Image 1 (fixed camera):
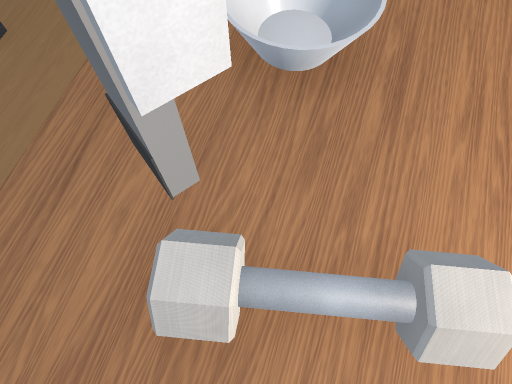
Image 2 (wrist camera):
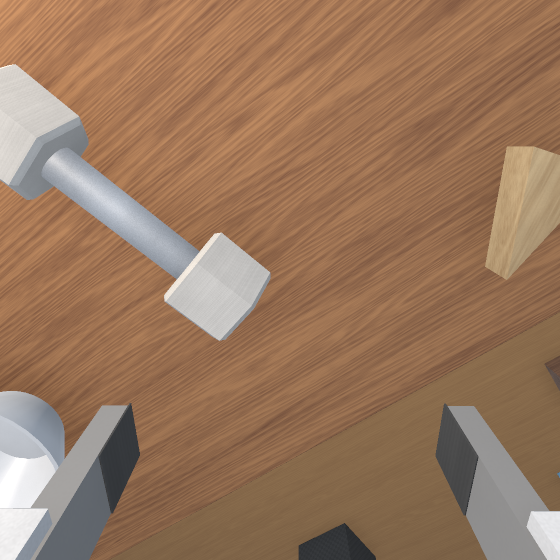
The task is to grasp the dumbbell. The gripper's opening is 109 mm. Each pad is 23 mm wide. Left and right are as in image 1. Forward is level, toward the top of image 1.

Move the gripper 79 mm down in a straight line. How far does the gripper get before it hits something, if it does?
All the way
